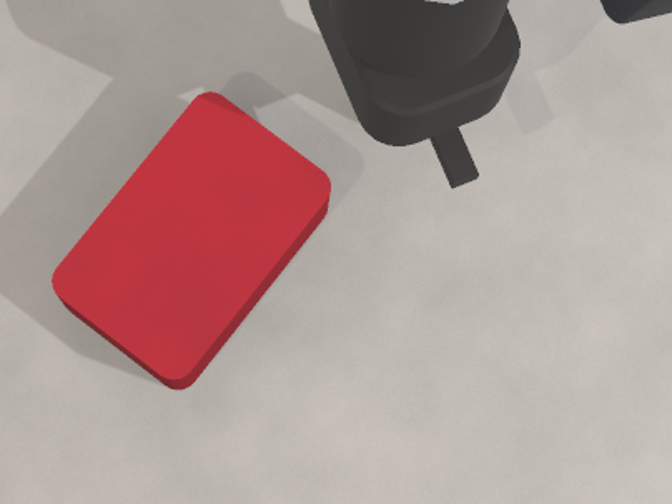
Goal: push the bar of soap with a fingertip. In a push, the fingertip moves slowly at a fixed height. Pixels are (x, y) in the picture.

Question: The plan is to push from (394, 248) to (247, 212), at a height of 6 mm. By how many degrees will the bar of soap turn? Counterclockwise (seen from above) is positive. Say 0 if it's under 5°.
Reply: 29
